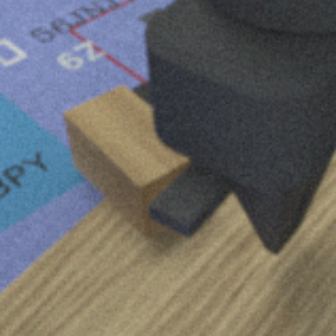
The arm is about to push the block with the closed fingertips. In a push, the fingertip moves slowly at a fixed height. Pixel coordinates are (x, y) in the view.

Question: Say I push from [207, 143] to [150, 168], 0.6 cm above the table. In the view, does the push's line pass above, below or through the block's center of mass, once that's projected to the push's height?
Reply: Through it

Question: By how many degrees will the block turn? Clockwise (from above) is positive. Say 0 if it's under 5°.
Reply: 0
